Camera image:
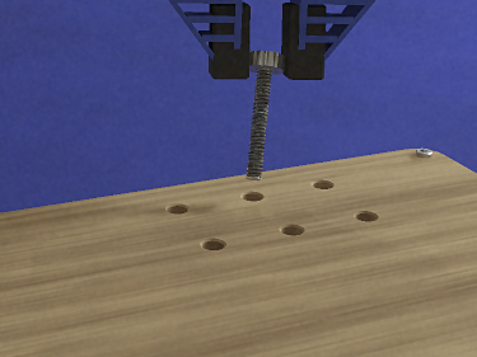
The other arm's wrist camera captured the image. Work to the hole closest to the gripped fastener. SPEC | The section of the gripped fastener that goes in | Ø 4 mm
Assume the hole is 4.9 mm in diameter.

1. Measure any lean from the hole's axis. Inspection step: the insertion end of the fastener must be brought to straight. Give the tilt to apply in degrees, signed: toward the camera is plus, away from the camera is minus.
-31°
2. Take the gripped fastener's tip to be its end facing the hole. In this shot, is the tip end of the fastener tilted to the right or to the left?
It's tilted to the left.
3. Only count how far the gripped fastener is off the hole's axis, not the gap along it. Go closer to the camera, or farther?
Farther.
